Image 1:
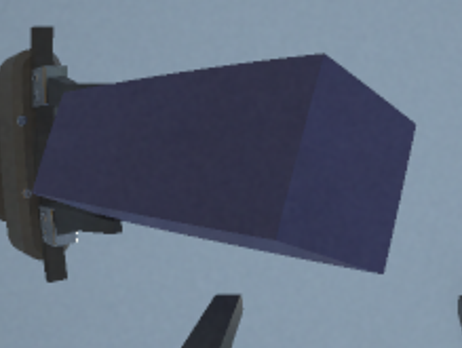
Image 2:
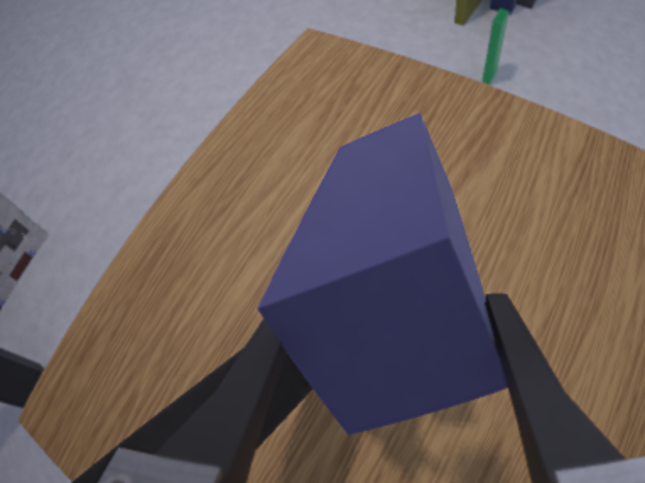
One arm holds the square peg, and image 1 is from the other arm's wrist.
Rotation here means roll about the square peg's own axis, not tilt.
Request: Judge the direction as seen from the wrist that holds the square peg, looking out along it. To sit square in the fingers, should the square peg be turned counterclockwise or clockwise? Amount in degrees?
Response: Clockwise, 23.2°

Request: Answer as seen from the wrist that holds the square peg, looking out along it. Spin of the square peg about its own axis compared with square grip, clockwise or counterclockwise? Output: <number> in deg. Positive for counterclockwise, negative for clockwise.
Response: +23.2

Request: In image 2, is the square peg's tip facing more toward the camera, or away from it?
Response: Away
